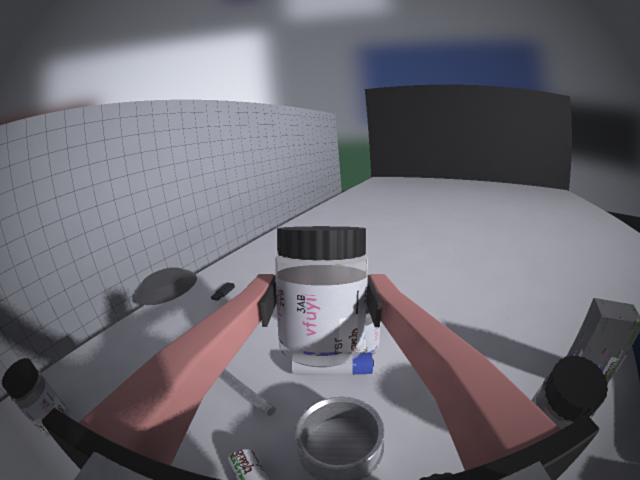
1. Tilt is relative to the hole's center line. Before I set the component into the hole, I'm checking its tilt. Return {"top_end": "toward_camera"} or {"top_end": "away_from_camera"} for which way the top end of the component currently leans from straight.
{"top_end": "away_from_camera"}

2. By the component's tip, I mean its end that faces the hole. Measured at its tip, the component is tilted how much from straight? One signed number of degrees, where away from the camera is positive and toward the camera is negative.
-15°

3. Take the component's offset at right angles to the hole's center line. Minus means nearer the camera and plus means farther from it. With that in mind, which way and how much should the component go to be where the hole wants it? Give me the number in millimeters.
-25.6 mm

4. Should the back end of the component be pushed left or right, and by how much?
Left, 6°

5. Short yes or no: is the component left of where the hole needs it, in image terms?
Yes

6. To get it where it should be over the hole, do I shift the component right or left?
right
